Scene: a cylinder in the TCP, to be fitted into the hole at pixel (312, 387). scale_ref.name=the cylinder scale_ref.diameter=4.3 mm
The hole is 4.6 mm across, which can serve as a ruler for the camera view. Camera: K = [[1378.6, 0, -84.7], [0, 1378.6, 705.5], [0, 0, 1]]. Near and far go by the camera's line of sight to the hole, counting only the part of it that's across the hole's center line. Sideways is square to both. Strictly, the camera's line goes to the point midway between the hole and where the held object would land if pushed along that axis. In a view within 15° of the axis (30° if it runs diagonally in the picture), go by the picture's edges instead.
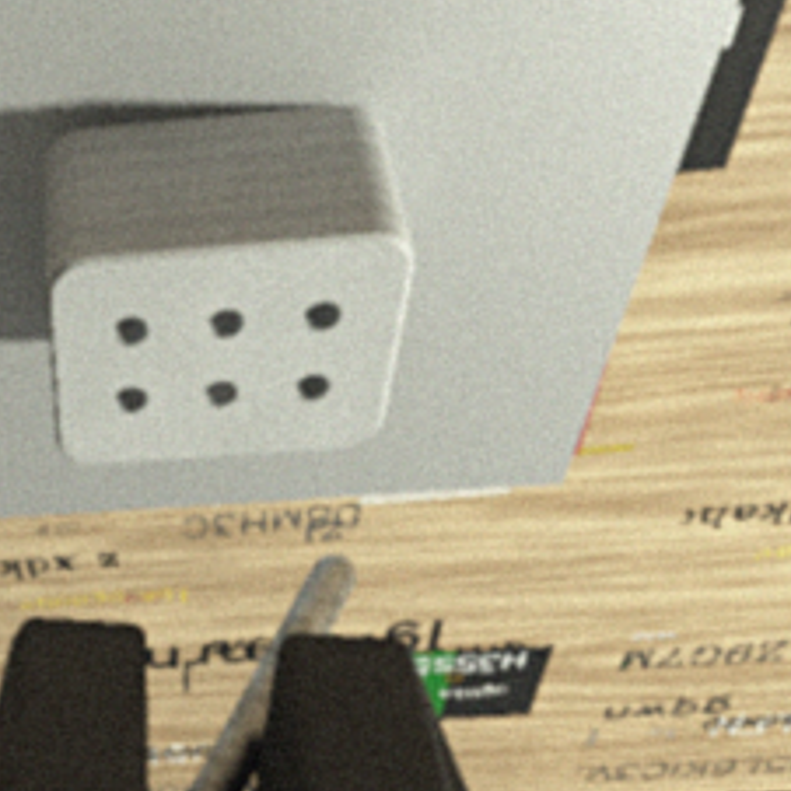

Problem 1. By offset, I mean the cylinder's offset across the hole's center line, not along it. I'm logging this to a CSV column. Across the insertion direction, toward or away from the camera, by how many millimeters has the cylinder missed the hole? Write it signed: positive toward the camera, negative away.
22.8
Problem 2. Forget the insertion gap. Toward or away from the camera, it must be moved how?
Away from the camera
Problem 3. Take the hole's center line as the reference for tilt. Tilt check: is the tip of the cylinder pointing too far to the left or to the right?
right
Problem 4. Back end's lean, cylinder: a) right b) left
b
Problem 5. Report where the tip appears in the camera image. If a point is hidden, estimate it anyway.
[341, 561]
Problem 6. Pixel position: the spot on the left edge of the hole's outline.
[294, 391]
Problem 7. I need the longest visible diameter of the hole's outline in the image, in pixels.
37 px
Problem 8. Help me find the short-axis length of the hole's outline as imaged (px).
26 px
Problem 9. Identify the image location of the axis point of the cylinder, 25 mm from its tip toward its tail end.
[237, 753]
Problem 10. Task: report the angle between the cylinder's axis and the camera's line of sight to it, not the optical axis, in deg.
48°
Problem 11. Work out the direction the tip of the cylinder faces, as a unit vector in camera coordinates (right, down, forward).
[0.51, -0.72, 0.47]
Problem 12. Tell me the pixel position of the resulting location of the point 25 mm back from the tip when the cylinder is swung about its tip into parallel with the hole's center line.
[379, 785]
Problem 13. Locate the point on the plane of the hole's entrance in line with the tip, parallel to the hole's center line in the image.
[287, 246]
